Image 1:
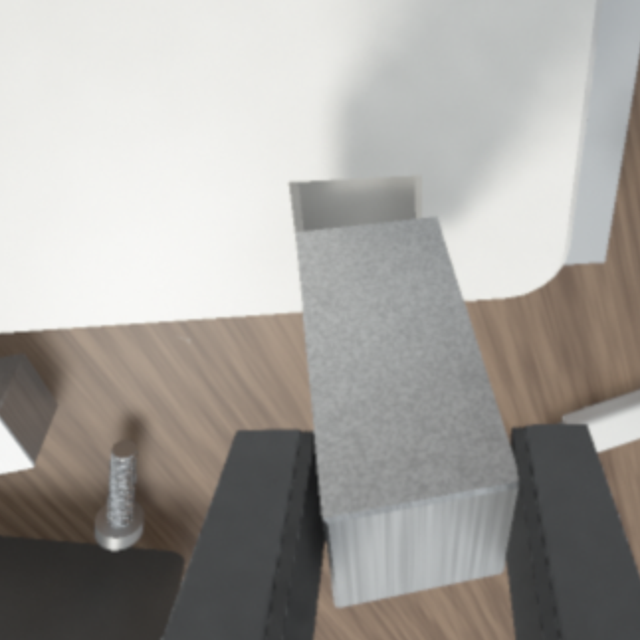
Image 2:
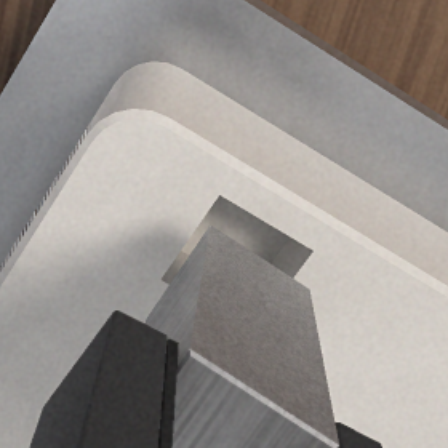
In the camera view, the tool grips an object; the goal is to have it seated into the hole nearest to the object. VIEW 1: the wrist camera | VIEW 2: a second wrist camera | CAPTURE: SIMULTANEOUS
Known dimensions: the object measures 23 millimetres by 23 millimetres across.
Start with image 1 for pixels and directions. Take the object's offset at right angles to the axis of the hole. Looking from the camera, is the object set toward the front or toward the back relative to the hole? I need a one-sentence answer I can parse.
It is set toward the front.
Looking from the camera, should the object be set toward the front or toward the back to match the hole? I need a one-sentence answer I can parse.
It should be set toward the back.
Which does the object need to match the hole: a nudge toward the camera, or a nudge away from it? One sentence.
It needs a nudge away from the camera.
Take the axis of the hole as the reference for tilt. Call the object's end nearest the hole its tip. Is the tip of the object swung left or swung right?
It's swung left.
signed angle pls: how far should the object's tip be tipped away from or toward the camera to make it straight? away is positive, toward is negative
+6°
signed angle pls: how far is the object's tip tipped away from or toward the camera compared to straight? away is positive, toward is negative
-6°
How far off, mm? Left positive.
-1.4 mm
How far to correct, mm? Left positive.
1.4 mm
